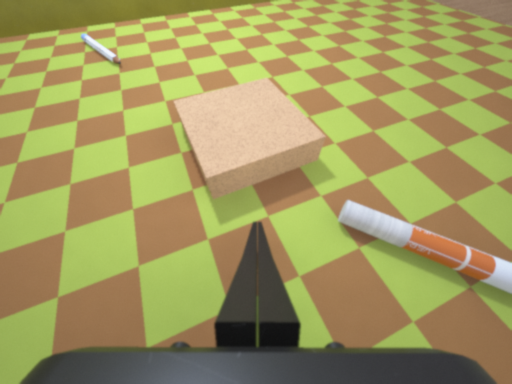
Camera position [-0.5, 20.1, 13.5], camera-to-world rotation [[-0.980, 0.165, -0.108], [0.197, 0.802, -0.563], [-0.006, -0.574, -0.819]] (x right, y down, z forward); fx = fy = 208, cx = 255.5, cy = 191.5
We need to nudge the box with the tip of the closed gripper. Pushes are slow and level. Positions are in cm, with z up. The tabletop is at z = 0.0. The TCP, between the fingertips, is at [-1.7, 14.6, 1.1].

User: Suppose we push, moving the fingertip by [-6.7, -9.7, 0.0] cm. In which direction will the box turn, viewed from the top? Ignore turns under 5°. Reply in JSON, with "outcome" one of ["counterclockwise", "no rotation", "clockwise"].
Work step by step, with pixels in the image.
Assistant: The push goes from [257, 231] to [306, 124].
In the image, it goes mostly up.
The center of mass is at [244, 129].
The push's line passes right of the center of mass.
Pushing up, right of the center of mass, turns it counterclockwise.
Answer: {"outcome": "counterclockwise"}

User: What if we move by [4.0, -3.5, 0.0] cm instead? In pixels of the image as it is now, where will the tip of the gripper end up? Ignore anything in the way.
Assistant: [193, 197]

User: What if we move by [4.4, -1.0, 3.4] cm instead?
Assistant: [169, 201]
